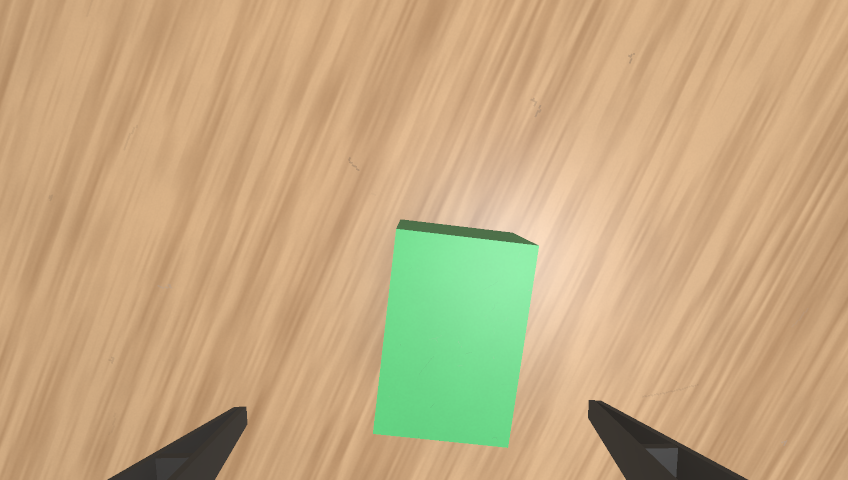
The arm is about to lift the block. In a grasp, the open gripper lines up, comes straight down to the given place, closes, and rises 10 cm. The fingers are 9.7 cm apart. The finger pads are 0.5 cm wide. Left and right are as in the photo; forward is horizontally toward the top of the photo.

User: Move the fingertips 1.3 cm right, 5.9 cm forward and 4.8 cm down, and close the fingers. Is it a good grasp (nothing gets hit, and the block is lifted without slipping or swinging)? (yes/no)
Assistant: no

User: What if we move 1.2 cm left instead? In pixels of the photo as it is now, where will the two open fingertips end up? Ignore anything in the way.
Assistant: (202, 415) and (544, 409)

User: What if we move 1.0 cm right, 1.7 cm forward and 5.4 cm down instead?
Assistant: (320, 305) and (562, 301)
